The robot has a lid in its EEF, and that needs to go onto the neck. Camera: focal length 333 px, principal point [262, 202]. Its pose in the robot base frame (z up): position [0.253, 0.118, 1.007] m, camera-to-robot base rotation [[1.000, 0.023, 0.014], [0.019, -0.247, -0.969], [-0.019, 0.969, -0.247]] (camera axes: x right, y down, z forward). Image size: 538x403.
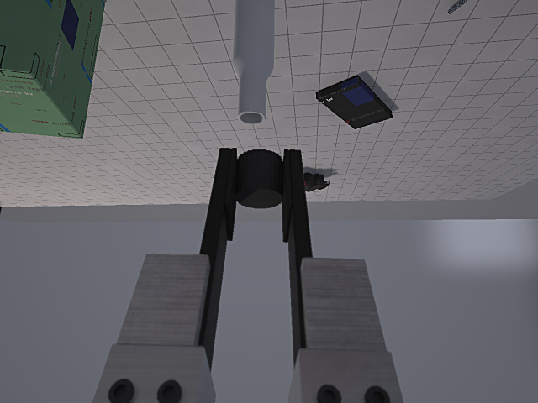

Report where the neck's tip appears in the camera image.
[251, 118]

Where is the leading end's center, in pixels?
[260, 161]

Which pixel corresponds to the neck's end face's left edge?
[237, 117]

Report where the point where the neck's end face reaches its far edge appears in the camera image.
[251, 124]

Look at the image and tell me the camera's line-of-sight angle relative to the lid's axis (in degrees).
59

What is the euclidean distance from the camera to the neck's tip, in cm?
12.7 cm

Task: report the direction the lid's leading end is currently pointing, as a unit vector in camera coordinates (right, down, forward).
[0.02, -0.91, 0.42]

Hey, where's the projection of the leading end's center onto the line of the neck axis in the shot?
[250, 159]

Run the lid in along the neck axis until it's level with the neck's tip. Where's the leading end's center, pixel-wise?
[261, 120]

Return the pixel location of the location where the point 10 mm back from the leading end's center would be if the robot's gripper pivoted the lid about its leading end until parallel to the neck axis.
[259, 188]

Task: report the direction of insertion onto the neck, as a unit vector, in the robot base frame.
[0.00, 0.00, -1.00]

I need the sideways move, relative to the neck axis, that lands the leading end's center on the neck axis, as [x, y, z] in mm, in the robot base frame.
[-3.6, 1.9, 0.0]

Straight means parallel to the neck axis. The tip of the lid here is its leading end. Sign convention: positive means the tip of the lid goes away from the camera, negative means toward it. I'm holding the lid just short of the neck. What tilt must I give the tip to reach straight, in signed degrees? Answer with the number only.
-10

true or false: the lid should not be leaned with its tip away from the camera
true

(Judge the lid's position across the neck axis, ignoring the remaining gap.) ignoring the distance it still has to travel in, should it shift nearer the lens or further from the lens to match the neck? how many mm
nearer the lens, 1.8 mm

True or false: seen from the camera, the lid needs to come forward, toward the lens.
True

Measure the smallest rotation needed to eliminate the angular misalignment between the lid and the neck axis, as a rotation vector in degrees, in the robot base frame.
[10, 1, 0]

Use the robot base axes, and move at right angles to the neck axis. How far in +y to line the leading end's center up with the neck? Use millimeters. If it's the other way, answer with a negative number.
+1.9

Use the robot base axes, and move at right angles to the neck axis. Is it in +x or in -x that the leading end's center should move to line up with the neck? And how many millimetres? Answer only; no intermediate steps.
3.6 mm -x
